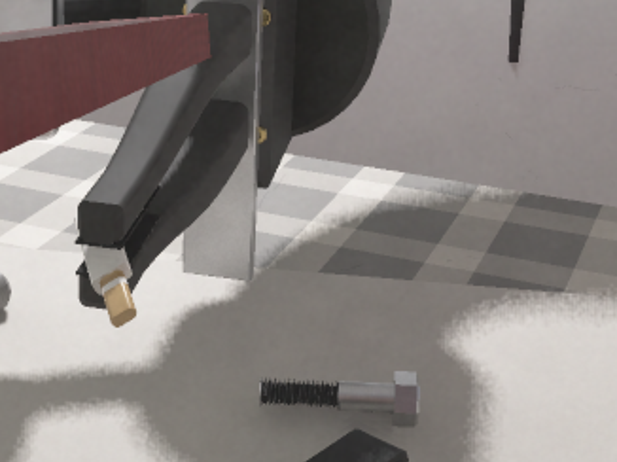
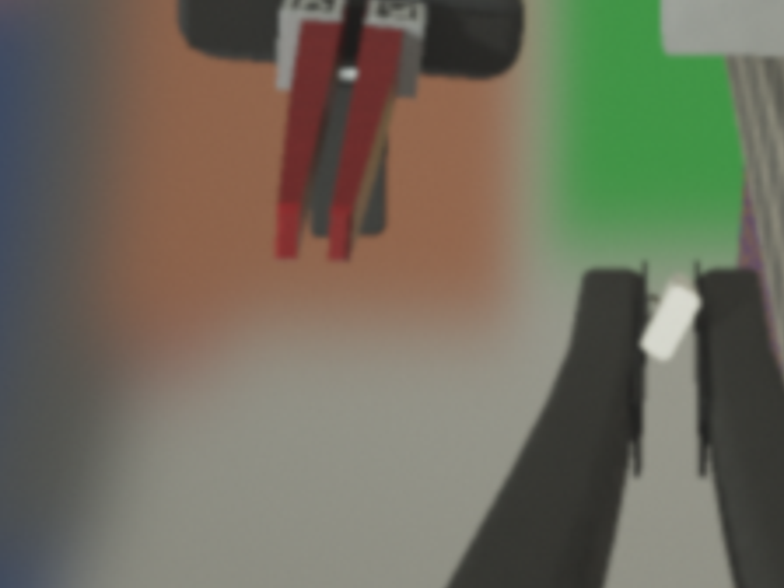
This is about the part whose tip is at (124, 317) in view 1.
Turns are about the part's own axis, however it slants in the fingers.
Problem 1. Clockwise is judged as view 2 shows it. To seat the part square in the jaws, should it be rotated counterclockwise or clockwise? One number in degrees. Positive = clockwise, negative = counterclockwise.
-30

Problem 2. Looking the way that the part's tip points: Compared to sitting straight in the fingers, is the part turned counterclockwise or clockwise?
Clockwise
